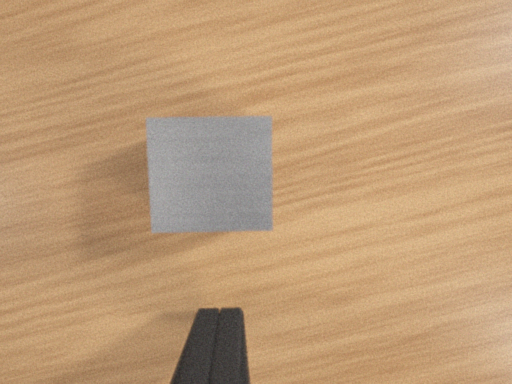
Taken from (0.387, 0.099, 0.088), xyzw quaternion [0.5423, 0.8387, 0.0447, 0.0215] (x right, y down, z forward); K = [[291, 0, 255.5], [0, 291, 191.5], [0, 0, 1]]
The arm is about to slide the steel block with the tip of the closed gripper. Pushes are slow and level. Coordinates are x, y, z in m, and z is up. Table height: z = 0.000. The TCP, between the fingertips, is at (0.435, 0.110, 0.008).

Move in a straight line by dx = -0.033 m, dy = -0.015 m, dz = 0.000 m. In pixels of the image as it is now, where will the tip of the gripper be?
(217, 207)

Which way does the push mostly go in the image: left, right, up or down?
up

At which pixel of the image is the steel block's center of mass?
(216, 173)

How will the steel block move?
It slides along with almost no turn.
